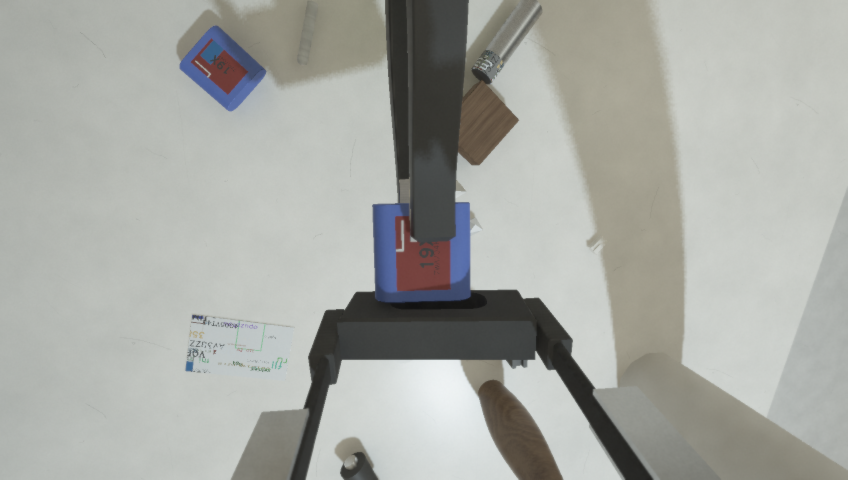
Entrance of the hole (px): (438, 300)
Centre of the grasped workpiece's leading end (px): (422, 295)
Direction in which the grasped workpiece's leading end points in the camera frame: [0.02, 0.99, 0.11]
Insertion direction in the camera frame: [0.03, 0.98, 0.20]
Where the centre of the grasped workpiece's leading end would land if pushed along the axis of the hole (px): (422, 301)
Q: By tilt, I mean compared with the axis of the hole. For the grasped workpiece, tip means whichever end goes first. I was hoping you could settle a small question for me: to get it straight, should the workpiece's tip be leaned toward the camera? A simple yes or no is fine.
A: No
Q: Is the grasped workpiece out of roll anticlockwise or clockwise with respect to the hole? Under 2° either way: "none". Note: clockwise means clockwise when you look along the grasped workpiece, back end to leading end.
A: Anticlockwise
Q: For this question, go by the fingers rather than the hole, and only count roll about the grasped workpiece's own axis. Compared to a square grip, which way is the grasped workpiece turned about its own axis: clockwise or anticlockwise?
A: Clockwise
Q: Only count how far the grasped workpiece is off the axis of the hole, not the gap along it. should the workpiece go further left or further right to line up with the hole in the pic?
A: further right
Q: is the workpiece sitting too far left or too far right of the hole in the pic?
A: too far left
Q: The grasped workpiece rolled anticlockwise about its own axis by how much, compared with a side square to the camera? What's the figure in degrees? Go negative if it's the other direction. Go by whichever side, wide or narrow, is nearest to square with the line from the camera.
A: 3
